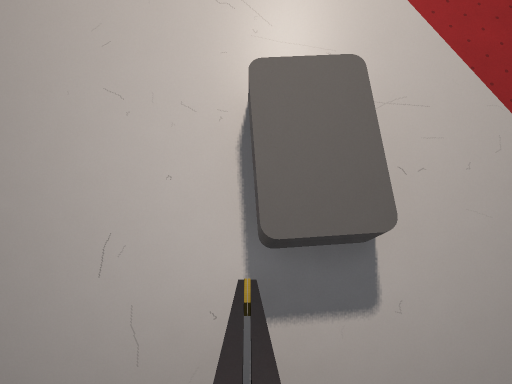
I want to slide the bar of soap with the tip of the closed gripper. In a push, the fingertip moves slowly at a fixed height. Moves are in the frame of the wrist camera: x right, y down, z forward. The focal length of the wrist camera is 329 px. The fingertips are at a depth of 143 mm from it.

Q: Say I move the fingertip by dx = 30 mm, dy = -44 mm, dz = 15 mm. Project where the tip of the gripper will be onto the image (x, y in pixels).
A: (311, 183)

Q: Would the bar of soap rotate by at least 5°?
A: Yes.

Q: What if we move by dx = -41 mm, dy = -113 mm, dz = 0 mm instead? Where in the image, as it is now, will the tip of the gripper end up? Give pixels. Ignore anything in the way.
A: (153, 23)

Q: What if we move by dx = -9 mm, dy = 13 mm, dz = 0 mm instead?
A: (226, 315)
